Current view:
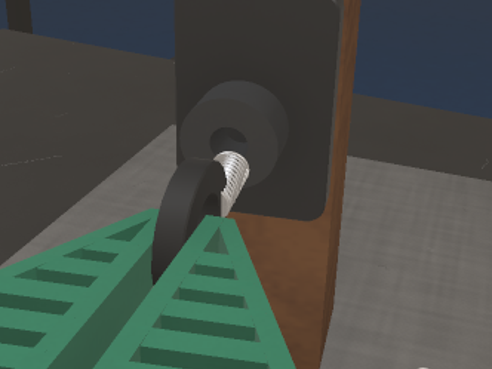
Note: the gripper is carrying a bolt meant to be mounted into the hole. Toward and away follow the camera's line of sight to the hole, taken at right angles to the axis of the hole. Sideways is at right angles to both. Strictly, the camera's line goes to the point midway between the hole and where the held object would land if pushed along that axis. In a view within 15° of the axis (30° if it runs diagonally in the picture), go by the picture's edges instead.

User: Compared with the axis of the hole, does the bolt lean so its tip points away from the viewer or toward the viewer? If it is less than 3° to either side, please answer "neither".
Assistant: neither
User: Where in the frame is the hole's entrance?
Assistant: (228, 144)
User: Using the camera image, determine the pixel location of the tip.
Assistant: (231, 167)
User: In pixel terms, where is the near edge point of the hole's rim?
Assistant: (238, 130)
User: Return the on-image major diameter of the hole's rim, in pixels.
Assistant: 39 px
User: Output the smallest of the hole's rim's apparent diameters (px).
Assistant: 34 px
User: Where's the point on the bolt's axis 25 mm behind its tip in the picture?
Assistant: (187, 238)
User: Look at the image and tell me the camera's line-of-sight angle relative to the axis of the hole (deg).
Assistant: 31°
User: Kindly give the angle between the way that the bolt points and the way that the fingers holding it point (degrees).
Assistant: 1°
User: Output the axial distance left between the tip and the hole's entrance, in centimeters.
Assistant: 0.93 cm
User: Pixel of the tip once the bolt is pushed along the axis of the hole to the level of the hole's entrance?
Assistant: (243, 147)
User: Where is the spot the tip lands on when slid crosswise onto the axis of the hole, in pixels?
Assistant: (215, 164)
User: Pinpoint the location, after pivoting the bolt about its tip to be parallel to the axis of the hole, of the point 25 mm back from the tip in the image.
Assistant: (187, 237)
